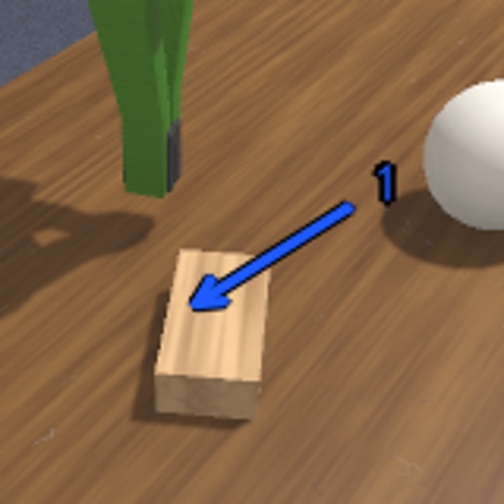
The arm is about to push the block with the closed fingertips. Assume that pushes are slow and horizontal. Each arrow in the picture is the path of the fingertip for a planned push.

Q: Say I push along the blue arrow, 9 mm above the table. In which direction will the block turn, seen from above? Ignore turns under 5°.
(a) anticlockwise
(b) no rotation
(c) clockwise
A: a
